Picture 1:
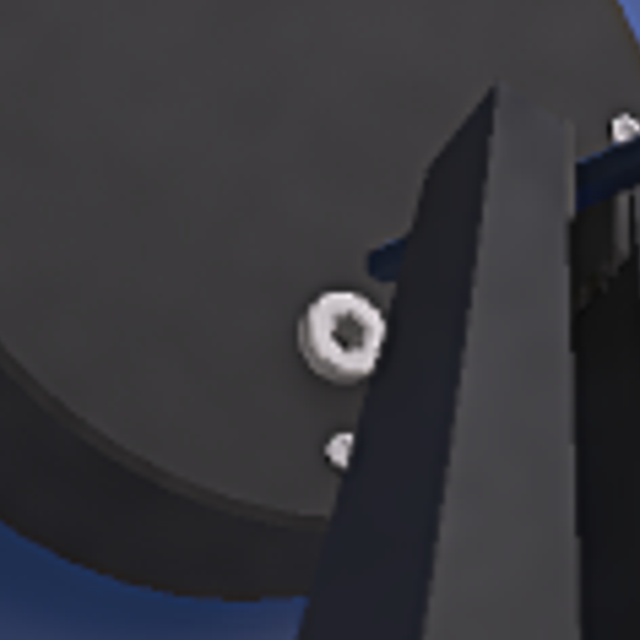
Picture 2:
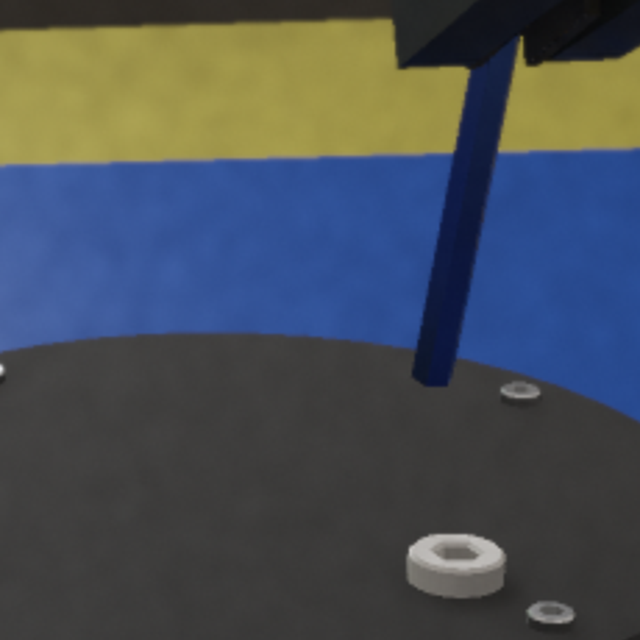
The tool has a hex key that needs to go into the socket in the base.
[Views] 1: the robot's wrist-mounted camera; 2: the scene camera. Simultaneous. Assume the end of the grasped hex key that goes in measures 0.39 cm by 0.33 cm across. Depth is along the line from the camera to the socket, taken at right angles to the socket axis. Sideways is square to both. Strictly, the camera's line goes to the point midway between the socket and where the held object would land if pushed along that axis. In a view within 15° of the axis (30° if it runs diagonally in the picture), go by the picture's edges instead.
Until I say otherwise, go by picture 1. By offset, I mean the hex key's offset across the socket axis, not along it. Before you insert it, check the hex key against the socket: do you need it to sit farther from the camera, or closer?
Farther
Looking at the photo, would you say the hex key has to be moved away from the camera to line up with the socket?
Yes
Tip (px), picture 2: (431,377)
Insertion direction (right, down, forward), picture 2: [0.01, 0.92, 0.40]
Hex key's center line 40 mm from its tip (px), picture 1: (577,185)
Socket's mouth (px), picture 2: (457,550)
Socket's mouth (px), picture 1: (350,331)
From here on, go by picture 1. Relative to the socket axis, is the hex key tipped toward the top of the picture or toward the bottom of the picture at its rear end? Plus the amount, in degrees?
Down, 7°
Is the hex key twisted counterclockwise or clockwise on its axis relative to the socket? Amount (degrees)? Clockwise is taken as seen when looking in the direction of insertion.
Hard to tell from this view: somewhere between 7° counterclockwise and 47° counterclockwise. A closer look or another angle would help.
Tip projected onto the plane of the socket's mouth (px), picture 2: (419,568)
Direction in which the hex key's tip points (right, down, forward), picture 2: [-0.06, 0.79, 0.61]
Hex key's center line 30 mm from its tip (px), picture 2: (489,81)
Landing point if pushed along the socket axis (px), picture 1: (299,334)
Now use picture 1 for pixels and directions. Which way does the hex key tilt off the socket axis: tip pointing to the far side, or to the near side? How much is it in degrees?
Far side, 13°
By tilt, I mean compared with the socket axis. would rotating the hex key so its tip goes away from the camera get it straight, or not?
no
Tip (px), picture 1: (382,265)
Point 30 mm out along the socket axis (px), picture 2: (477,241)
